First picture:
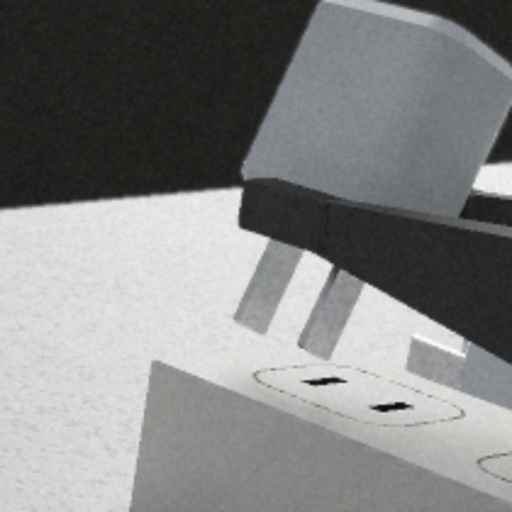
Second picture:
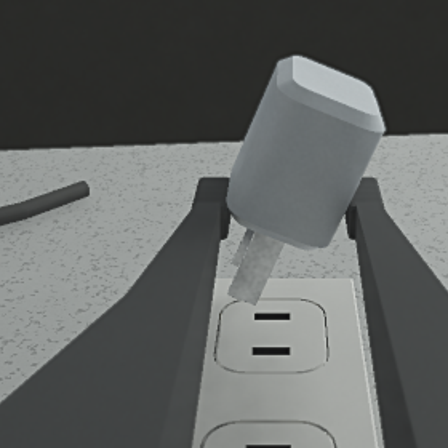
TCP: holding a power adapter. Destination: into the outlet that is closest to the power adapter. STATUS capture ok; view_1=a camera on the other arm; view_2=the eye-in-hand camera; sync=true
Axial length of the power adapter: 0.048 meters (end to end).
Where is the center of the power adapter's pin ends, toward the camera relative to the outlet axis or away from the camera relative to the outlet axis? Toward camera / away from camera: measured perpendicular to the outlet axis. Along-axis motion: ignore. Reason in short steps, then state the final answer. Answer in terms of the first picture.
The first picture: tip at [279, 341], outlet at [357, 394]
The second picture: tip at [242, 283], outlet at [272, 333]
Let g be the gap along the axis, d the offset away from the first picture's camera, and s the offset to the right in the first picture
s ≈ -12.1 mm
In the first picture it looks 5.5 mm out along the axis: 0.97 g + 0.25 d = 5.5
In the second picture it looks -6.1 mm across the axis (right is positive): 0.77 d + 0.63 s = -6.1
Solving: g = 5.2 mm, d = 2.0 mm
Final answer: Away
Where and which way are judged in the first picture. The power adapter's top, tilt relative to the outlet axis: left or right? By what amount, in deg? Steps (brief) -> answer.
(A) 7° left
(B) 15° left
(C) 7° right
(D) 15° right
Tip at [279, 341]
30 mm back along its center line: [370, 147]
If it were straight, that would be at [314, 131]
The difference has a component of 57.7 px right
At about 7.24 px/mm, that's 57.7 / 7.24 = 8.0 mm
Its top leans asin(8.0 / 30) = 15° that way, so its tip points left
Final answer: D
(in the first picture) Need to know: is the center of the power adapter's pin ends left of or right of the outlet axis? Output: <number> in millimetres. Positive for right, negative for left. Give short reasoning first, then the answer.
Tip at [279, 341], outlet at [357, 394]
Gap along the axis ≈ 5.3 mm
Pushed straight in, it lands at [273, 376]
Its miss has a component of 86.1 px left
Scale that way ≈ 7.12 px/mm
Offset = 86.1 / 7.12 = 12.1 mm
Final answer: -12.1
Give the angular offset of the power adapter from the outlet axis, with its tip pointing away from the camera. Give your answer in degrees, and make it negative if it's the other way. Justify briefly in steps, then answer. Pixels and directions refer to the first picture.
If it were straight, the power adapter would be seen about 76° from end-on
It's seen about 93° from end-on
Its top leans 93 - 76 = 17° away from the camera, so its tip points toward the camera
Final answer: -17
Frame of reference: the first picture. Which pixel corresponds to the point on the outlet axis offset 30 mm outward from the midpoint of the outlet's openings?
[395, 184]
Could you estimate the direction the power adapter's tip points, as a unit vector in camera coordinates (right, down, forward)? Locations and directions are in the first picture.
[-0.42, 0.91, 0.07]
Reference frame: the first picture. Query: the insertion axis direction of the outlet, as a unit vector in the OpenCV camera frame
[-0.12, 0.94, 0.32]
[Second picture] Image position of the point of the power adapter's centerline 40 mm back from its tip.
[318, 118]
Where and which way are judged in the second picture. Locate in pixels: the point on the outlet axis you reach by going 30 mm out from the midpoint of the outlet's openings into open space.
[271, 194]
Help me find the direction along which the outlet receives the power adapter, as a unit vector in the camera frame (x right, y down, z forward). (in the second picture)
[0.00, 0.97, 0.26]
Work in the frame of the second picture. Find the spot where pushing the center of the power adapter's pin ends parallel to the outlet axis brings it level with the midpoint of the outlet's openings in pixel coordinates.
[243, 306]
